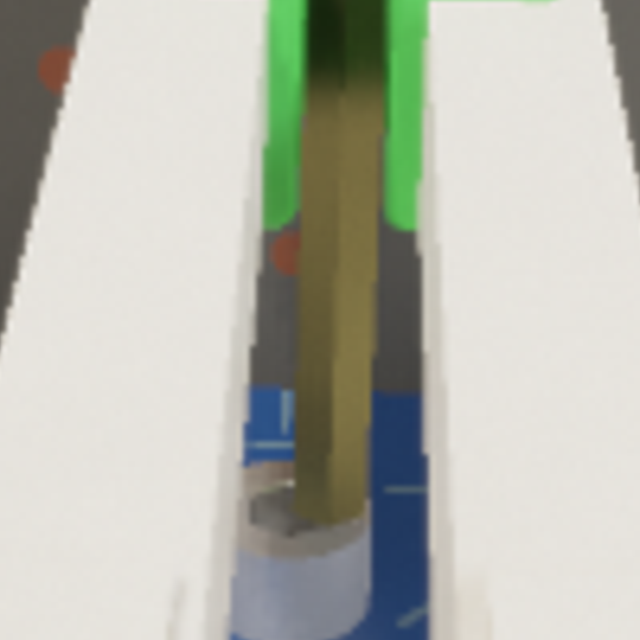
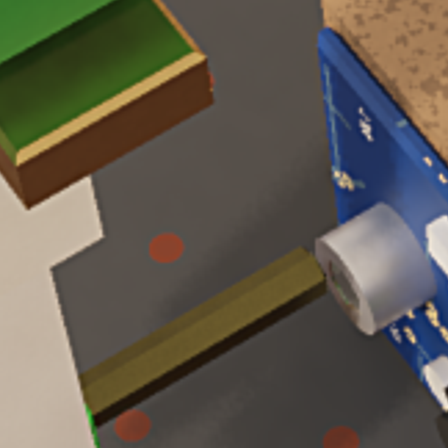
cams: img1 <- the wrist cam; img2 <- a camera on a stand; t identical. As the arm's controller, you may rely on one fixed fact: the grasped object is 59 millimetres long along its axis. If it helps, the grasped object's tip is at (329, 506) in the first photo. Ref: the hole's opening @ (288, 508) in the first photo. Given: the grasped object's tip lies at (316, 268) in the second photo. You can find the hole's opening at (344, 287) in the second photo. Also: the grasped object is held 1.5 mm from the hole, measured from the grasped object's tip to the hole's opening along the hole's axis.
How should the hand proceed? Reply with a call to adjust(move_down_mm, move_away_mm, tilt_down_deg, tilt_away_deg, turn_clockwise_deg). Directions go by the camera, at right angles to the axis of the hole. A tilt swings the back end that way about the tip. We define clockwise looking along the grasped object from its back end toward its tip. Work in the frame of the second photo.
adjust(3.1, 0.1, 0, 0, 0)
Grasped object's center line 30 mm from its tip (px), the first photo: (343, 96)
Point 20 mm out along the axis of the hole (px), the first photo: (293, 248)
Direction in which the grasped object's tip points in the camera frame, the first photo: [-0.04, 0.95, 0.32]
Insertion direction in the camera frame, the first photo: [-0.04, 0.95, 0.31]
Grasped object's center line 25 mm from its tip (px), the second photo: (101, 393)
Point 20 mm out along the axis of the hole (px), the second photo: (174, 388)
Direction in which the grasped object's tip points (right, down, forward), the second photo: [0.83, -0.46, 0.31]
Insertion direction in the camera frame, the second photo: [0.83, -0.47, 0.31]
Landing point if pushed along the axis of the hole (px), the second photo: (329, 260)
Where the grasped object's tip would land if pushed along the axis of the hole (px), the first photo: (328, 524)
